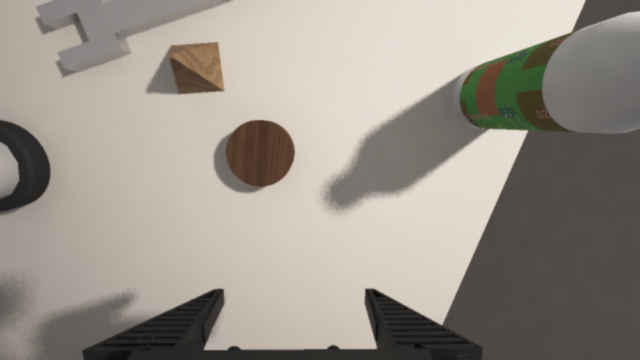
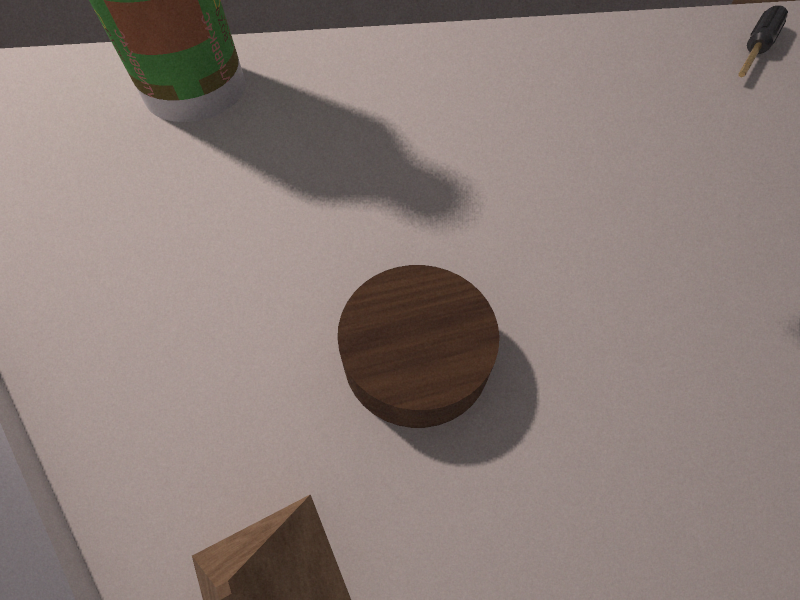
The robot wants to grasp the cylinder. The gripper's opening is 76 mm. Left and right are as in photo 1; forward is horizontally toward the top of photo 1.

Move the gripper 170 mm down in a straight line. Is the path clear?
No.
